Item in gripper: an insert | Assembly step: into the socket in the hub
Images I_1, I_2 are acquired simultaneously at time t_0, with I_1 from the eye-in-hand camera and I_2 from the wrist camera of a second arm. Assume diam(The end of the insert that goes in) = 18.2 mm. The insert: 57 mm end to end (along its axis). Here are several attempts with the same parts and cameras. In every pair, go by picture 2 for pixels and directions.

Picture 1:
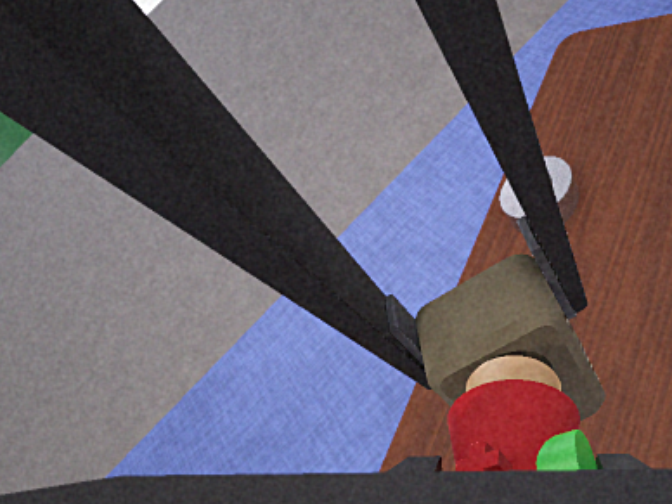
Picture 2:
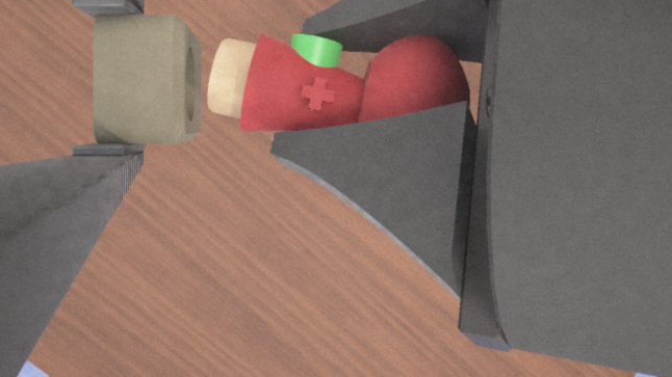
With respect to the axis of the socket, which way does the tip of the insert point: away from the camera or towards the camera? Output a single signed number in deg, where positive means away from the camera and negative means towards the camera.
7
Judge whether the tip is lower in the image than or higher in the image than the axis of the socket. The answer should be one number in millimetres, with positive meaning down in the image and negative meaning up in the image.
-2.4
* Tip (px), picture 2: [218, 74]
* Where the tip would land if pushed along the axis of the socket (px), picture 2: [186, 74]
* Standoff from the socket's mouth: 7.6 mm

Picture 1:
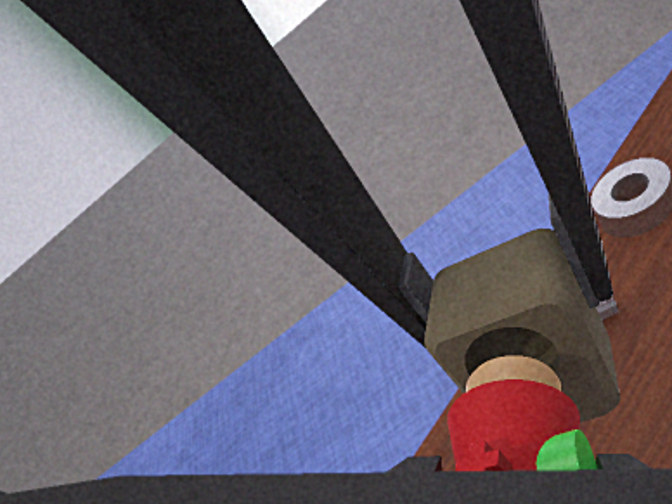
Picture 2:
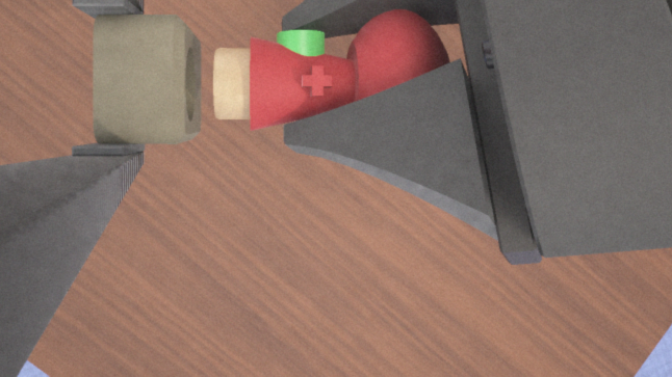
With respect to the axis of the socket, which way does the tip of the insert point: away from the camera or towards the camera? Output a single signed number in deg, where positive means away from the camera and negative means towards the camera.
0
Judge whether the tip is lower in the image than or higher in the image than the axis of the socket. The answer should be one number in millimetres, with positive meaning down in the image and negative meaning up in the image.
-0.1
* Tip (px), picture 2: [216, 83]
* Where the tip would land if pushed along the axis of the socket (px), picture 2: [190, 83]
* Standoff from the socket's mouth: 6.5 mm

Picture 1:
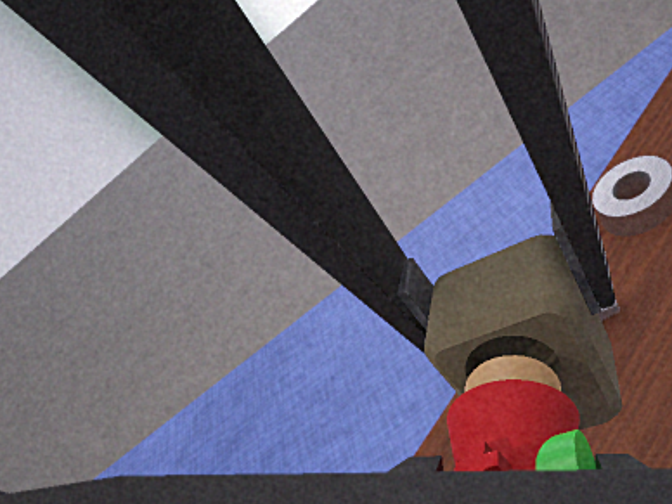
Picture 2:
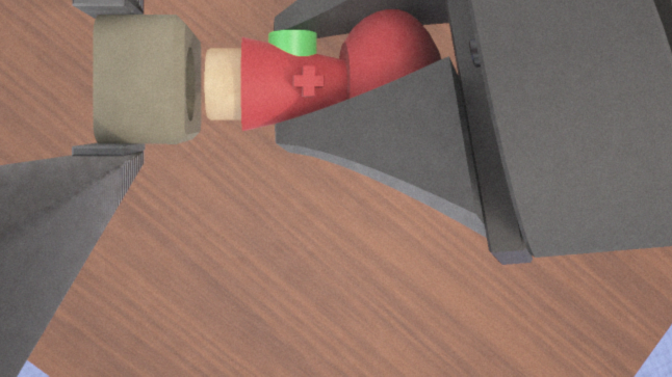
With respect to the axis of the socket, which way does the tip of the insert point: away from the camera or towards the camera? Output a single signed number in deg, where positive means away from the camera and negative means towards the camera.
0
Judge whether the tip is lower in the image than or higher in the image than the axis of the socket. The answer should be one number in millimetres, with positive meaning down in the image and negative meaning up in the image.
0.0
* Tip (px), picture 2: [207, 84]
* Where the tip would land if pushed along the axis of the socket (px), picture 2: [190, 84]
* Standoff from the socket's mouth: 4.4 mm
